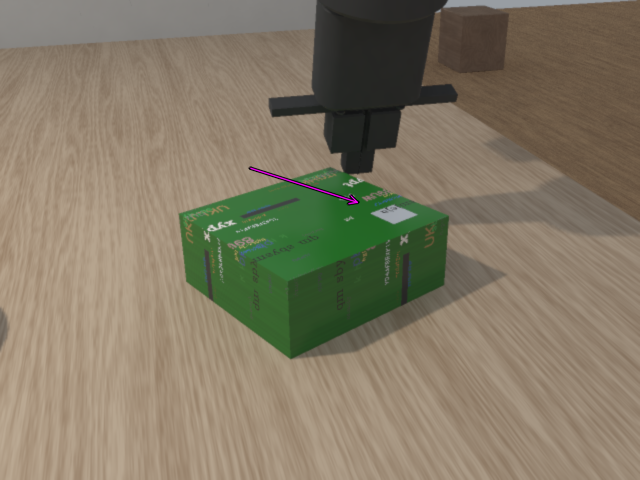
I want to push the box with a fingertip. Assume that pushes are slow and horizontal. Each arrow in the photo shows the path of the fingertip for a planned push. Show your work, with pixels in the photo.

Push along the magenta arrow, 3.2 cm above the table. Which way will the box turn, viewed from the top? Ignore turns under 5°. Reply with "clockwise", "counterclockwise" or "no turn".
Center of mass: (313, 249)
Path: (250, 168) to (357, 202)
Looking along the push, its line passes 4.1 cm left of the center of mass.
Pushing on the left turns it clockwise.
Answer: clockwise
